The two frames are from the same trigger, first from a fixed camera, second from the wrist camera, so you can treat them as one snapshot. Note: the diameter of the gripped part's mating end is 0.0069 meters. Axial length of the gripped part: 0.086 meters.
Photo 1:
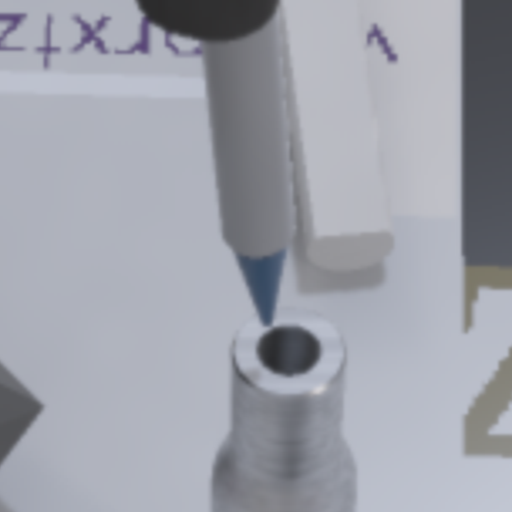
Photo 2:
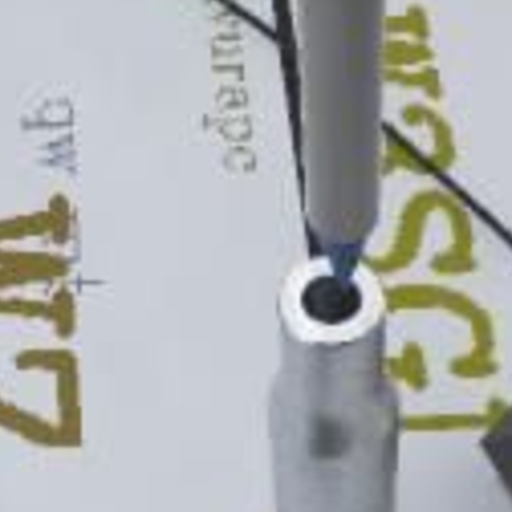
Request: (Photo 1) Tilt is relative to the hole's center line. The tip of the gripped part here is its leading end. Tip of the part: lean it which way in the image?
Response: Left
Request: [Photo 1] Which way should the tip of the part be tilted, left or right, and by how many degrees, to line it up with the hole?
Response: Left, 4 degrees
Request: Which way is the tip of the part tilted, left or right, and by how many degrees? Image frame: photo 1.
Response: Right, 4 degrees
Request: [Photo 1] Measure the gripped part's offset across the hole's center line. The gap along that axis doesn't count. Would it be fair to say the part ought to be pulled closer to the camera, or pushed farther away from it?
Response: pushed
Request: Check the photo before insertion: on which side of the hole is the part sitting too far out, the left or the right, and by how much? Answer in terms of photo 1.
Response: The left, 2.6 mm
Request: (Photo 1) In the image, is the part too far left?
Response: Yes
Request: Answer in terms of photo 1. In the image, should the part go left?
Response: No
